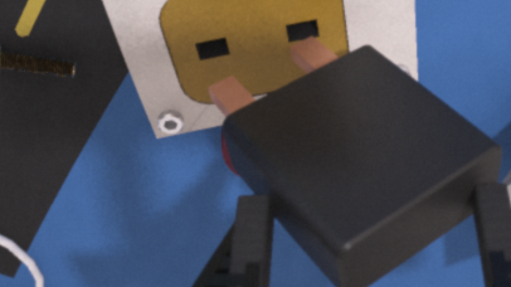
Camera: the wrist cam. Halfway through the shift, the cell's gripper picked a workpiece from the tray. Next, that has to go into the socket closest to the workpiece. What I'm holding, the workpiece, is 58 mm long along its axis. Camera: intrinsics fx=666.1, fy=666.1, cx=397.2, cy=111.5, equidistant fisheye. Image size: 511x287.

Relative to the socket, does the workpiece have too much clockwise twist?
Yes.
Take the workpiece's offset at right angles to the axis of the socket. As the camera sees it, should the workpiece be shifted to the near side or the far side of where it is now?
the near side
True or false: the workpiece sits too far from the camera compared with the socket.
True
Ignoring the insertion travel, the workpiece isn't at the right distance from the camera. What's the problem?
It's too far from the camera.
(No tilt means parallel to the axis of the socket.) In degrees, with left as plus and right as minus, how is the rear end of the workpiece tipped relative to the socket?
-26°
